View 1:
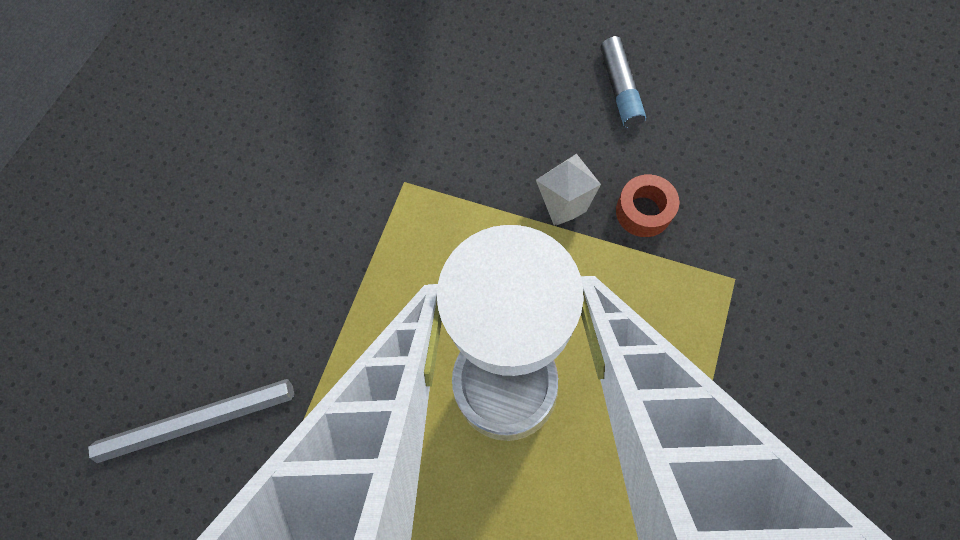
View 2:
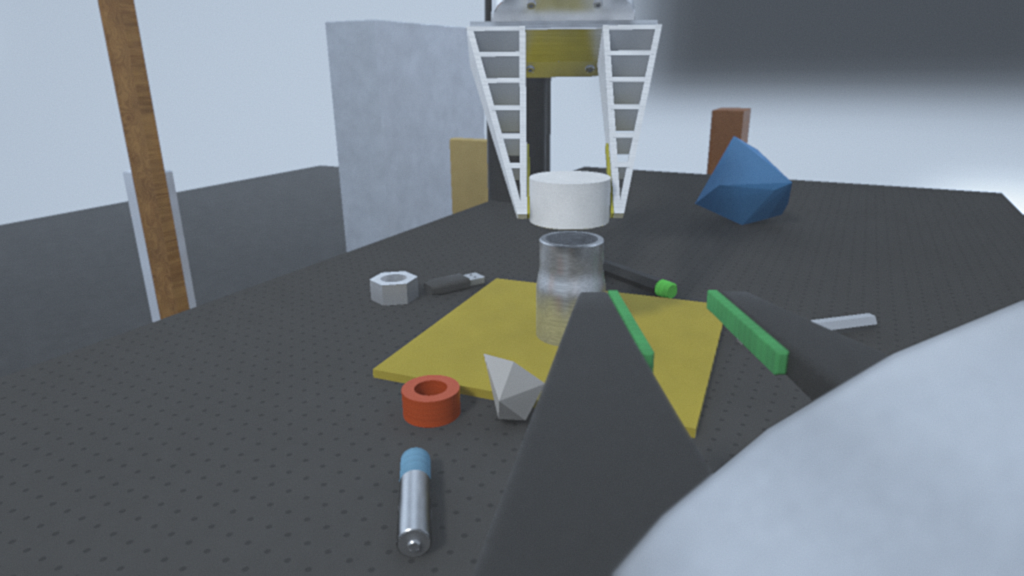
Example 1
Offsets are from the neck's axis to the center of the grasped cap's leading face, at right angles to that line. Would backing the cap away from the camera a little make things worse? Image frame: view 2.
No

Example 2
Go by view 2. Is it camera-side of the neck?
Yes.

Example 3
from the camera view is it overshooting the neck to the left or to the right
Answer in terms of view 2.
to the left

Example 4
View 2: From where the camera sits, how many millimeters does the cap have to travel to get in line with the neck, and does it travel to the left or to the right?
1.4 mm, to the right
